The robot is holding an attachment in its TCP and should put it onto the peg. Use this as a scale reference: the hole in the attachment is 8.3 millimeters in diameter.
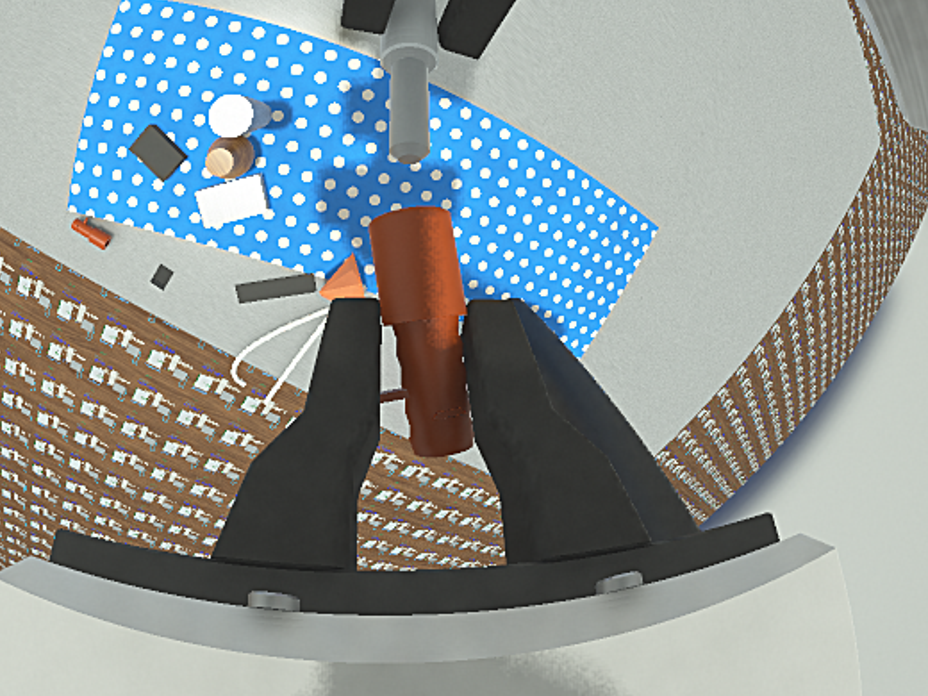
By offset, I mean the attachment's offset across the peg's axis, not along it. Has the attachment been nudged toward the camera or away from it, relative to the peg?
Away from it
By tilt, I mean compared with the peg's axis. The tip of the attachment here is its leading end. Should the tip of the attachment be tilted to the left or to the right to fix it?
The tip should be tilted to the right.
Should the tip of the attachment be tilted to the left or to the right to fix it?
The tip should be tilted to the right.
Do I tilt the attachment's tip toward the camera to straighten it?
No.
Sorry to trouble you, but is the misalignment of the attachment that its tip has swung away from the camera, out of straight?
No
